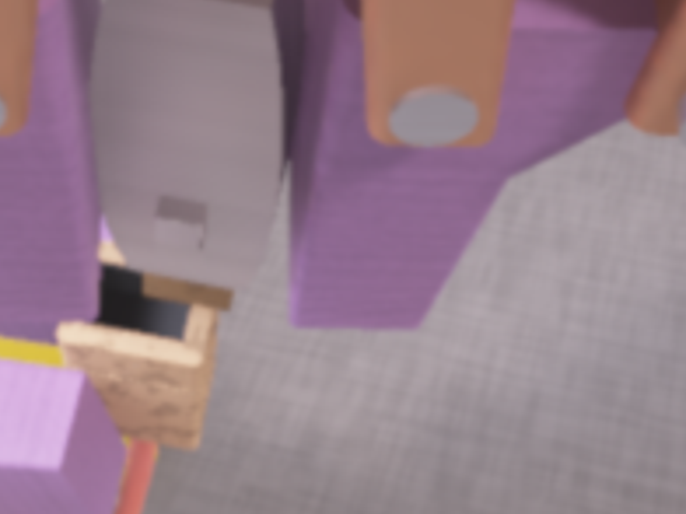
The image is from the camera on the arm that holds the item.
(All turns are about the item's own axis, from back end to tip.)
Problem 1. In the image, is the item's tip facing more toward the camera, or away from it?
Away

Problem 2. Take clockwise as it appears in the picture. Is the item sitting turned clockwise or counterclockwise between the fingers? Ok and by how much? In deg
Clockwise, 11°

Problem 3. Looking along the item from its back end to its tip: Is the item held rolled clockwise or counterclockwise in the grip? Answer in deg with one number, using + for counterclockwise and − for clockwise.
-11

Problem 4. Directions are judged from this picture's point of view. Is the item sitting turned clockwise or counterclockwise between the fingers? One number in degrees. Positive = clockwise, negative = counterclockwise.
11
